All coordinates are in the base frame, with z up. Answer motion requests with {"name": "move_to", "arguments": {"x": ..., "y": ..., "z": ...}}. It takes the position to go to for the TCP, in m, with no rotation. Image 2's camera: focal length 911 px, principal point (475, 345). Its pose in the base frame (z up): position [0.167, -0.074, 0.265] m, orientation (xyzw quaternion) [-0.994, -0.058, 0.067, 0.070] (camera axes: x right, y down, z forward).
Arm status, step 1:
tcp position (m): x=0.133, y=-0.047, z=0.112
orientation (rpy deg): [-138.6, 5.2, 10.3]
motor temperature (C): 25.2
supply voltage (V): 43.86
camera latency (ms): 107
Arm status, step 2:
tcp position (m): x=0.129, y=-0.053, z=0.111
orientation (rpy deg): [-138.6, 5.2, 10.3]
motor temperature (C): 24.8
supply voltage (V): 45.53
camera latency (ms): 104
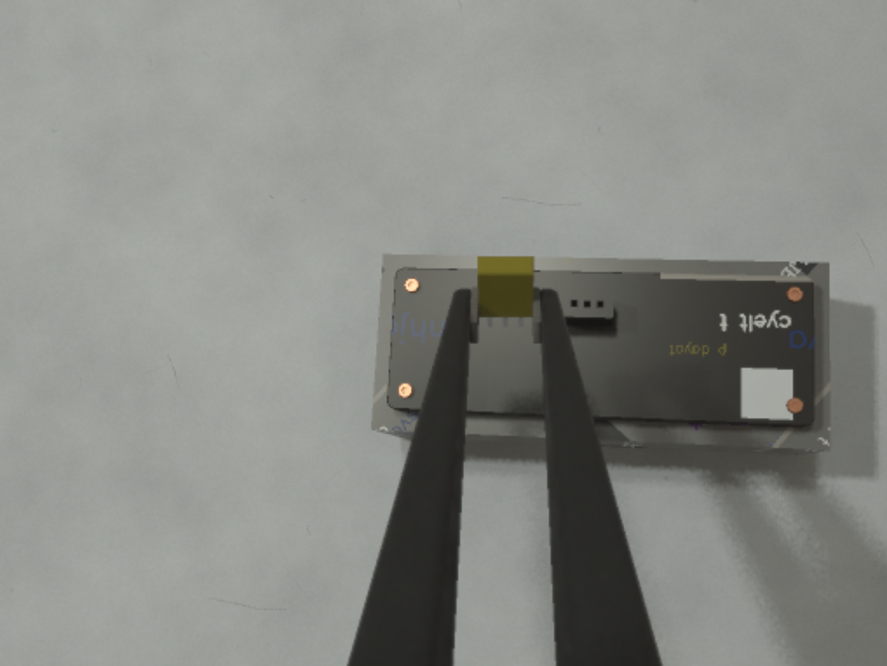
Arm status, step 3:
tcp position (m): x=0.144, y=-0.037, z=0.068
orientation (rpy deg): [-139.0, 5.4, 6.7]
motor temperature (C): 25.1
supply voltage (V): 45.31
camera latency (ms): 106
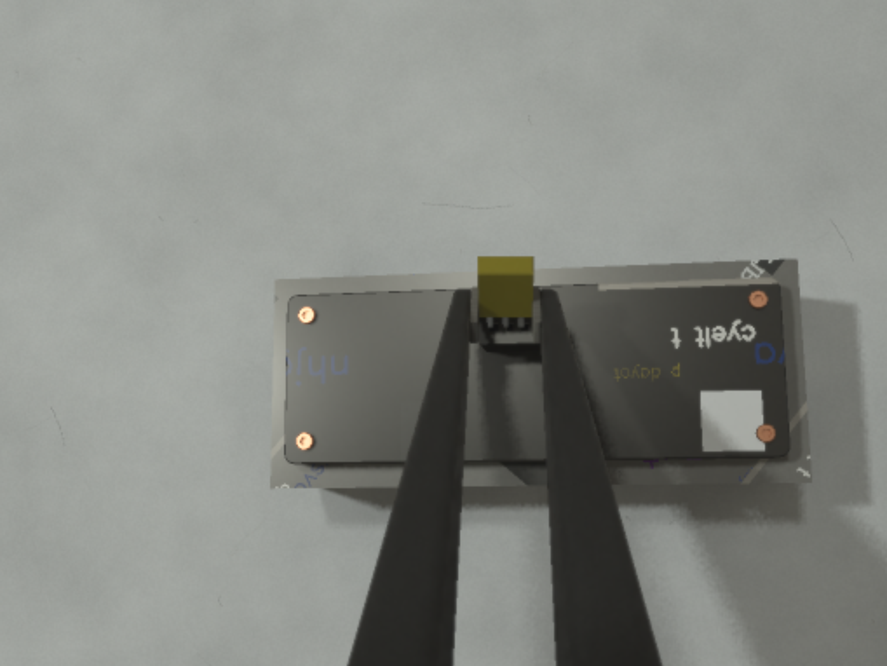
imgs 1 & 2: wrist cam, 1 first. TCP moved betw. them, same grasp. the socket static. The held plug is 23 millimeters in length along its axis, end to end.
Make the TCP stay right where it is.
{"name": "move_to", "arguments": {"x": 0.144, "y": -0.037, "z": 0.068}}
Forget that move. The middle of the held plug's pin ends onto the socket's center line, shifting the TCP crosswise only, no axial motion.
{"name": "move_to", "arguments": {"x": 0.145, "y": -0.037, "z": 0.068}}
